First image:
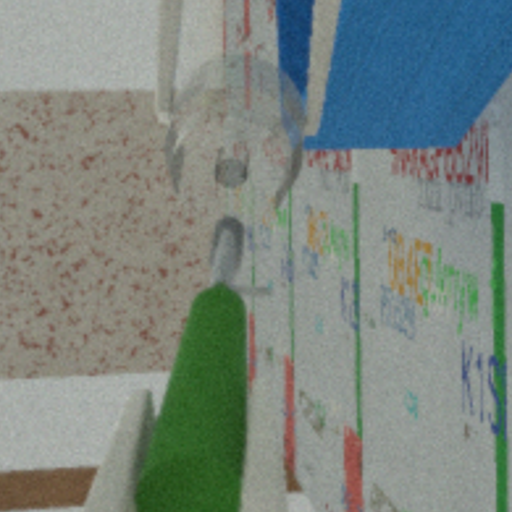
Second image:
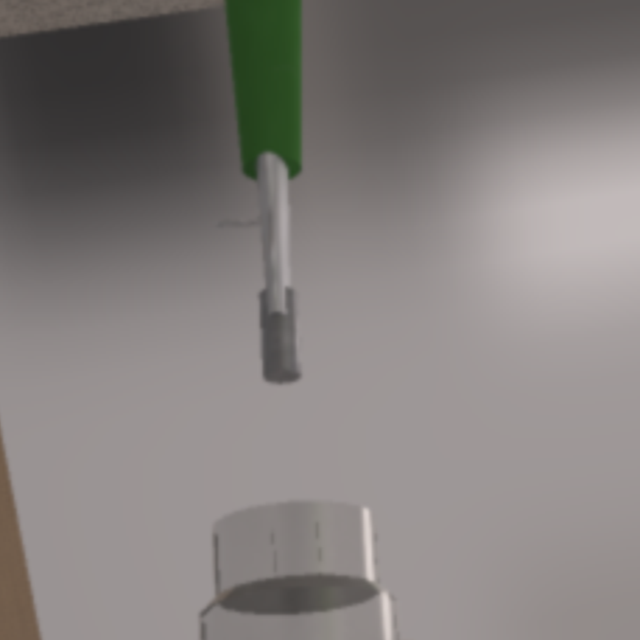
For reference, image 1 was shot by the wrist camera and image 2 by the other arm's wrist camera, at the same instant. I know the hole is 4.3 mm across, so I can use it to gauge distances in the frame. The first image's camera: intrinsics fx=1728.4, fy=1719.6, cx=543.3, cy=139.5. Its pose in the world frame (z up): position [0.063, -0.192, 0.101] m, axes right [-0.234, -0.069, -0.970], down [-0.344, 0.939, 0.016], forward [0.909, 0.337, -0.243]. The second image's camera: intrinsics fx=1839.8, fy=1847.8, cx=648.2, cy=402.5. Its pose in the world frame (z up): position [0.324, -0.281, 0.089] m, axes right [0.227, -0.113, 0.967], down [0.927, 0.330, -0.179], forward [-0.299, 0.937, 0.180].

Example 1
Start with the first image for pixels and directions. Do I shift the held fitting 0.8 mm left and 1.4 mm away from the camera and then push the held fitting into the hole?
No. That move goes the wrong way. Move the held fitting 0.8 mm left and 1.4 mm toward the camera. Then push it straight in.

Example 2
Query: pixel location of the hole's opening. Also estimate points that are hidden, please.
[231, 173]

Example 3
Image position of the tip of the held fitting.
[229, 230]

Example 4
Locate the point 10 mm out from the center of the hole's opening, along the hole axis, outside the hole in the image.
[226, 202]

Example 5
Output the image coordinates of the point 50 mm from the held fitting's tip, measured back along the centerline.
[201, 436]

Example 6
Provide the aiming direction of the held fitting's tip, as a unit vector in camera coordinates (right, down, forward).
[-0.12, -0.34, 0.93]

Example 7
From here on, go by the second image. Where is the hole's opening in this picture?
[295, 524]

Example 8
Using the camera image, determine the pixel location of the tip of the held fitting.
[282, 377]

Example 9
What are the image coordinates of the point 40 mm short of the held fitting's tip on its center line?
[264, 21]

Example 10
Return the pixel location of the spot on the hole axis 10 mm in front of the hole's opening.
[290, 424]

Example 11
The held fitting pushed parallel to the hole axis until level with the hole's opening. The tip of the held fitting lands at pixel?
[290, 528]

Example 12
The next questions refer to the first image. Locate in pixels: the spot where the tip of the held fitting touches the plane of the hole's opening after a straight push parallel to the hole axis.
[235, 183]
